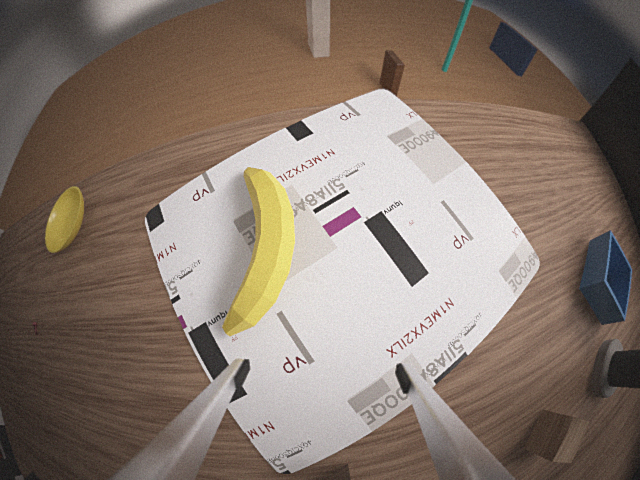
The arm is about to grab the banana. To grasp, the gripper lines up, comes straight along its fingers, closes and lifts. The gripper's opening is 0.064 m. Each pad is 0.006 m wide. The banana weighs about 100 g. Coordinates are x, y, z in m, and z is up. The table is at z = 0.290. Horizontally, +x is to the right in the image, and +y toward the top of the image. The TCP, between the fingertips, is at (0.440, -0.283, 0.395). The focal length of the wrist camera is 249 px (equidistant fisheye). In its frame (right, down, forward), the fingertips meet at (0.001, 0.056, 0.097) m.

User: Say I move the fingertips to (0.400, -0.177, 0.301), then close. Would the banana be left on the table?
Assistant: No

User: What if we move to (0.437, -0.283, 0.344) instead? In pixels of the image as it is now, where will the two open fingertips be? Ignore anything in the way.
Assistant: (268, 352) and (368, 355)
